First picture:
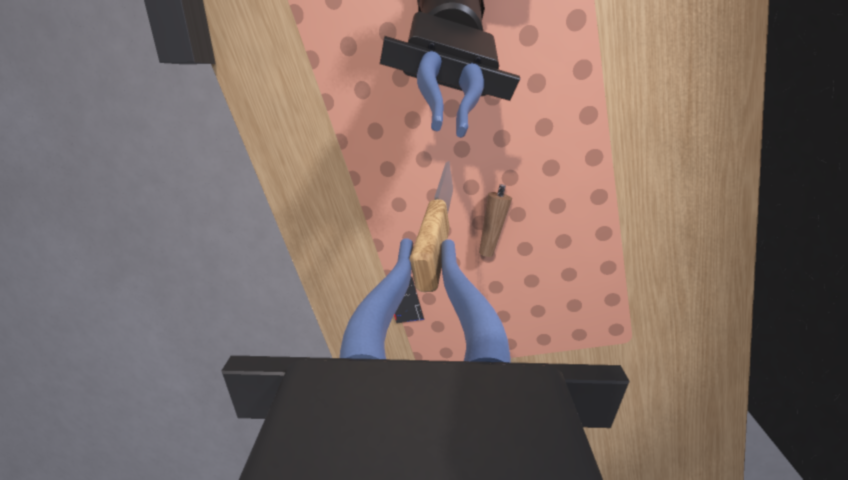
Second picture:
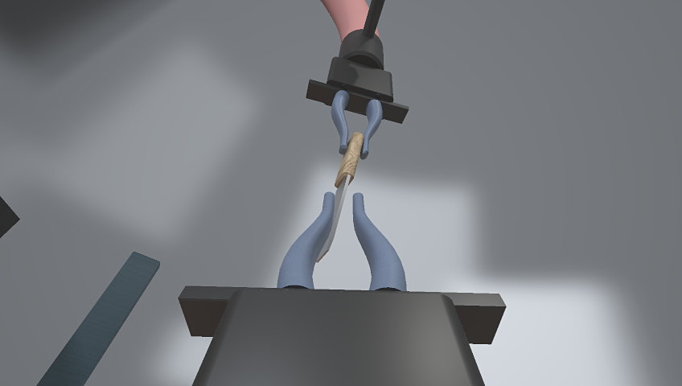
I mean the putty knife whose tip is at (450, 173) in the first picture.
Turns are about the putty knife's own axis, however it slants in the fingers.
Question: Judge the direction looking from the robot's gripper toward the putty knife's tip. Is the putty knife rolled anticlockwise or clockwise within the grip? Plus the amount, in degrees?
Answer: Anticlockwise, 11°
